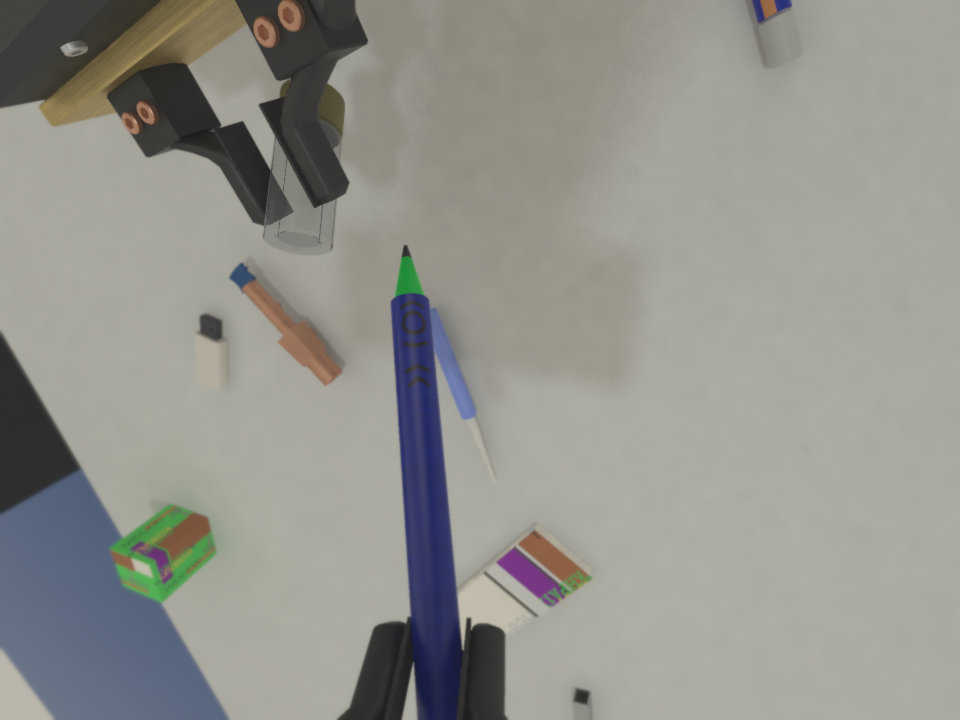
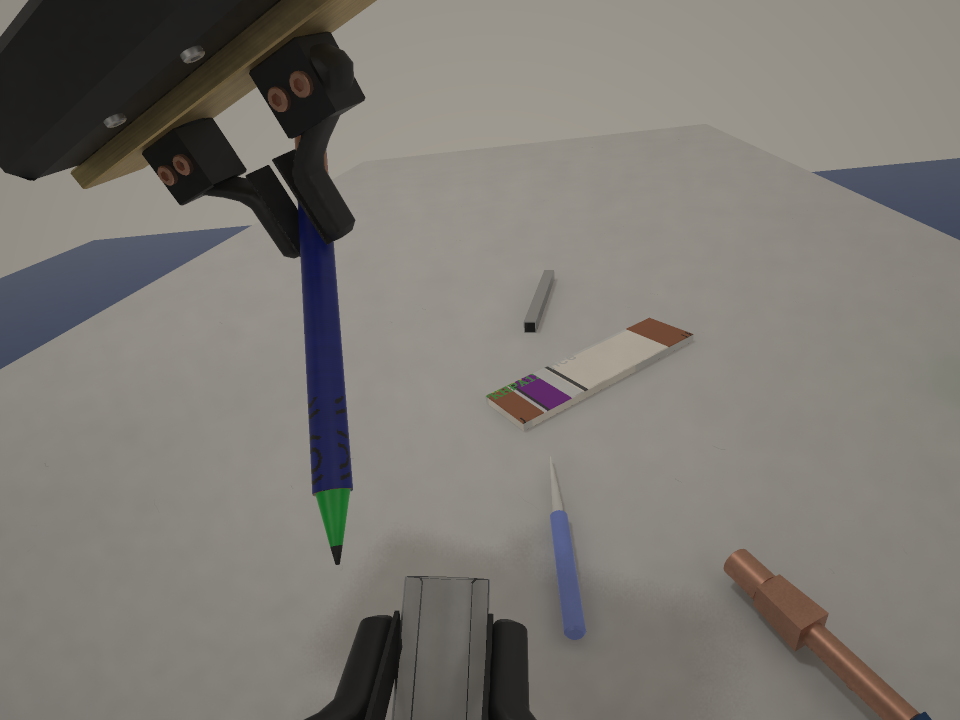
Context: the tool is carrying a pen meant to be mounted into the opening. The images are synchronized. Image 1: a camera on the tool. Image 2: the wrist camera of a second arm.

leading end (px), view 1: (405, 245)
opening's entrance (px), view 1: (298, 242)
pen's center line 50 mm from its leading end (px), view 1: (420, 432)
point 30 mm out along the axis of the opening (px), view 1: (287, 350)
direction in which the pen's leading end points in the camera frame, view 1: [-0.13, -0.92, 0.37]
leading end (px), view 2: (337, 564)
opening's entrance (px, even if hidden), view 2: (447, 578)
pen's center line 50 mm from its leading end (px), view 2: (325, 368)
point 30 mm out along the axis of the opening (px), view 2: (456, 438)
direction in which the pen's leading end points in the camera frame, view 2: [0.18, 0.91, -0.37]
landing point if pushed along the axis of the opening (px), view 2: (336, 576)
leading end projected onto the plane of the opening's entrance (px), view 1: (406, 237)

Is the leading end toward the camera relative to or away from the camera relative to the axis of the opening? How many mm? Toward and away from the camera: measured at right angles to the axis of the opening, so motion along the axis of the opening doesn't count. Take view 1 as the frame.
toward, 12.4 mm

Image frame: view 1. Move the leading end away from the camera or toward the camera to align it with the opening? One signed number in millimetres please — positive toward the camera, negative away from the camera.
-12.4

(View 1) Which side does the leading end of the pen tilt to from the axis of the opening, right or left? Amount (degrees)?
left, 5°

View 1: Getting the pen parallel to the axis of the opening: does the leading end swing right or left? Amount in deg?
right, 5°

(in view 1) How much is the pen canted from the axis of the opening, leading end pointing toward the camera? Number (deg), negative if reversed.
-11

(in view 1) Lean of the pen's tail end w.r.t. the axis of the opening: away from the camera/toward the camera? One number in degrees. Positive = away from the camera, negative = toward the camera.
-11

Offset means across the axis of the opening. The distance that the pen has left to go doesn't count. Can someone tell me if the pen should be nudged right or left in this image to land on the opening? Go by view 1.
It should be nudged left.
